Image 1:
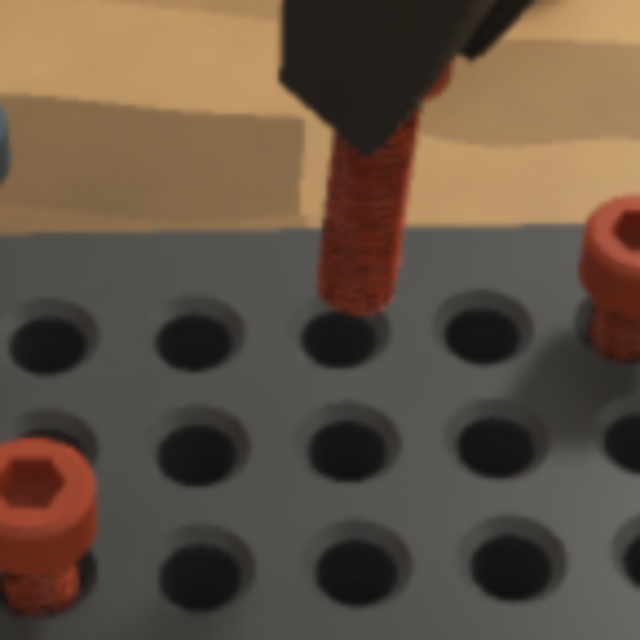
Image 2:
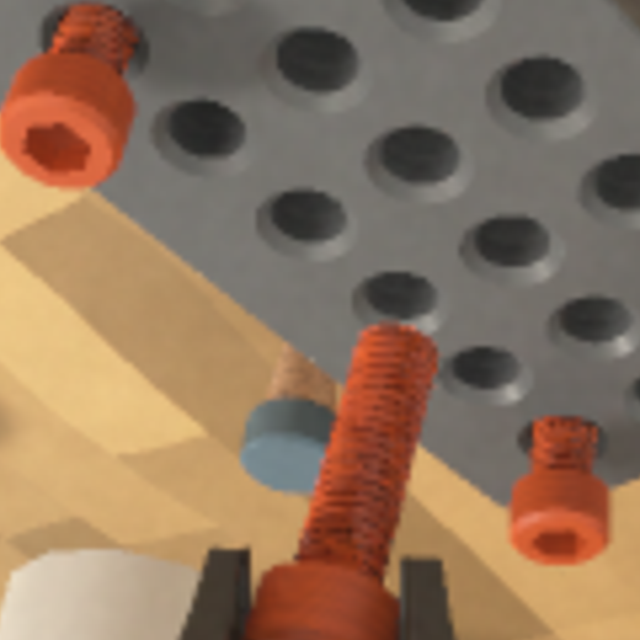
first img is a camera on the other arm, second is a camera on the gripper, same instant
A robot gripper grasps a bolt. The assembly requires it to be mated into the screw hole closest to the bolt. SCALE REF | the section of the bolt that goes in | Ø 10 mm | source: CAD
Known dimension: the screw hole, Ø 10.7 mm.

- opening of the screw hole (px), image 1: (347, 443)
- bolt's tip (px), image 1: (355, 289)
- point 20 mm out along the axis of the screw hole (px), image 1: (352, 345)
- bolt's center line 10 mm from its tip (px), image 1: (363, 228)
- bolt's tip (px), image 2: (399, 348)
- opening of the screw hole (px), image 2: (418, 165)
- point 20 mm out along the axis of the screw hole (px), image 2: (405, 279)
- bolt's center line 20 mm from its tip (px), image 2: (361, 487)
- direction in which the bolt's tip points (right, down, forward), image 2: [0.22, -0.71, 0.67]
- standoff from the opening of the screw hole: 31 mm
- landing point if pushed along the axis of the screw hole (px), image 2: (420, 164)
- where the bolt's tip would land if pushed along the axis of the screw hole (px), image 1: (347, 444)
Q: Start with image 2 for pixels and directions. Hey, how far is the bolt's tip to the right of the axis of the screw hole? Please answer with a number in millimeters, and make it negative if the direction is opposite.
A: 0
